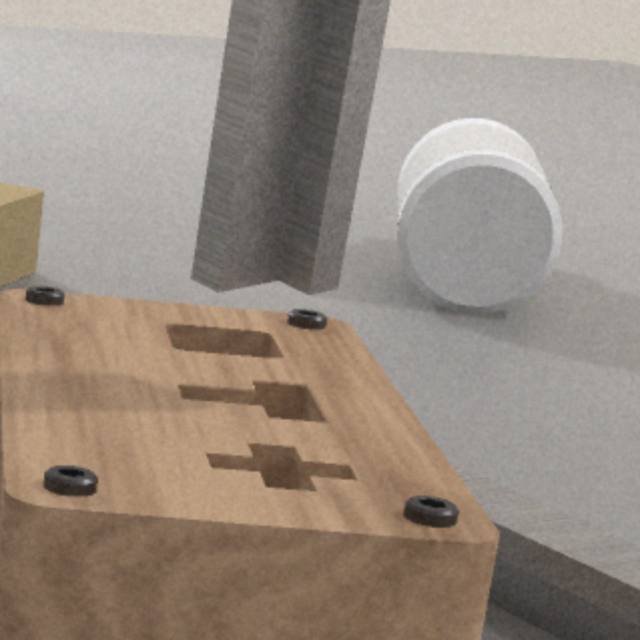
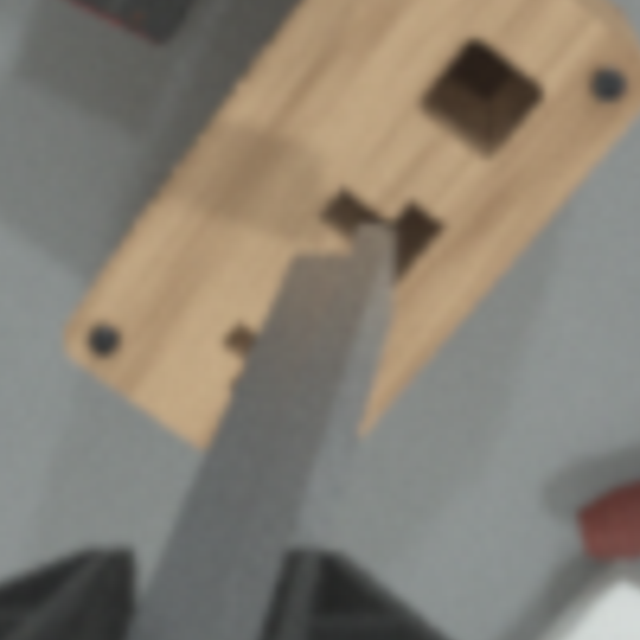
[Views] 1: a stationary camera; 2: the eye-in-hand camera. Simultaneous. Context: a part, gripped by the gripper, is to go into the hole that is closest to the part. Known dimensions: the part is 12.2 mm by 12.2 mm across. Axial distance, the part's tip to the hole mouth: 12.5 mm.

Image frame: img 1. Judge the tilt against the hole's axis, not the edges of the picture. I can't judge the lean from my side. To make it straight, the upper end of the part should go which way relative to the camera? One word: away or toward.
away
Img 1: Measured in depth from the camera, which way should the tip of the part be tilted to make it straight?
Toward the camera
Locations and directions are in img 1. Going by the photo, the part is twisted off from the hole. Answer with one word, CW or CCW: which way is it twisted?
CCW
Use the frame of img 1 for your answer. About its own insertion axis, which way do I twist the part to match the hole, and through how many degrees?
Clockwise, through 37 degrees.
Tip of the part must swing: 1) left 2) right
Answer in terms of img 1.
2
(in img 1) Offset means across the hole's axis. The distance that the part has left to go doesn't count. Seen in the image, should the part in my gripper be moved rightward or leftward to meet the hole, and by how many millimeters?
Rightward, 1.5 mm
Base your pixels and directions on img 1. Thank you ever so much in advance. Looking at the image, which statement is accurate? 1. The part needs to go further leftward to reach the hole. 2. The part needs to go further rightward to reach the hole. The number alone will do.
2
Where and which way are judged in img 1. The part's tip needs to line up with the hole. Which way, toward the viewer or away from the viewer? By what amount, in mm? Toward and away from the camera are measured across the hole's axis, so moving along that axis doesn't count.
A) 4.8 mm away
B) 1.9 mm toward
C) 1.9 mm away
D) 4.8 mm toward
C
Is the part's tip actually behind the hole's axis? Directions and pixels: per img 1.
no
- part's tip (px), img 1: (250, 276)
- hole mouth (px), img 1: (249, 396)
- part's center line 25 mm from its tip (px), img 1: (291, 22)
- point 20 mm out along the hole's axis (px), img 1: (275, 199)
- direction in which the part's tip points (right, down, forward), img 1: [-0.10, 0.89, 0.44]
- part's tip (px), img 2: (344, 269)
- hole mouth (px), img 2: (371, 234)
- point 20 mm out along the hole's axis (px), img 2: (359, 288)
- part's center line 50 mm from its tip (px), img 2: (255, 507)
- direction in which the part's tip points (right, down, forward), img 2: [0.14, -0.51, 0.85]
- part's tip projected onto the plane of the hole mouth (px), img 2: (352, 236)
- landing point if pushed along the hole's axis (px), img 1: (233, 400)
